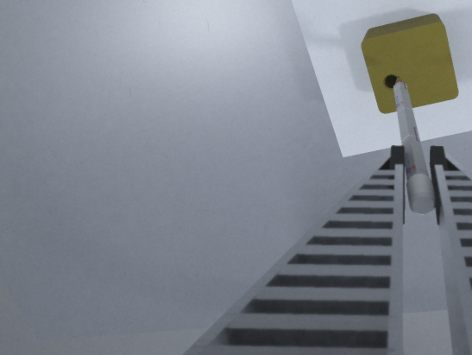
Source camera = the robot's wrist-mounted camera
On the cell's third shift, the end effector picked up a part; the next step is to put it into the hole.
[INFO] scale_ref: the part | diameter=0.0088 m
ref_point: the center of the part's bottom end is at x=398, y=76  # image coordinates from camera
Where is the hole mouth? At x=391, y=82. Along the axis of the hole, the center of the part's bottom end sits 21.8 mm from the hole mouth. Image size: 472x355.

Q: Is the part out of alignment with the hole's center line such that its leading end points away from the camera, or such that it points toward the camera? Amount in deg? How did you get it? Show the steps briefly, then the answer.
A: If it were straight, the part would be seen about 20° from end-on
It's seen about 22° from end-on
Its tail end leans 22 - 20 = 2° away from the camera, so its leading end points toward the camera
So: Toward, 2°
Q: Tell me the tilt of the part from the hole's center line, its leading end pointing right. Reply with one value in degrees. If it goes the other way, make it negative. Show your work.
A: Leading end at x=398, y=76
50 mm back along its center line: x=405, y=115
If it were straight, that would be at x=397, y=112
The difference has a component of 9.0 px right
At about 2.09 px/mm, that's 9.0 / 2.09 = 4.3 mm
Its tail end leans asin(4.3 / 50) = 5° that way, so its leading end points left
So: -5
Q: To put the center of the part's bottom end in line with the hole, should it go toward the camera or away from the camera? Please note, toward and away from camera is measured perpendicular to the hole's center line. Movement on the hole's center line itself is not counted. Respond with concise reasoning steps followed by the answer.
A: Leading end at x=398, y=76, hole at x=391, y=82
Gap along the axis ≈ 21.8 mm
Pushed straight in, it lands at x=398, y=65
Its miss has a component of 16.9 px toward the camera
Scale that way ≈ 1.38 px/mm
Offset = 16.9 / 1.38 = 12.2 mm
So: Away
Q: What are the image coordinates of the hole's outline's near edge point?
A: x=391, y=75
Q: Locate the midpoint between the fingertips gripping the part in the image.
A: x=417, y=154
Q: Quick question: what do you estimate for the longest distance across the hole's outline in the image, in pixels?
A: 14 px
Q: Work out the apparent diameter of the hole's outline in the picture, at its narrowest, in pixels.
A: 13 px
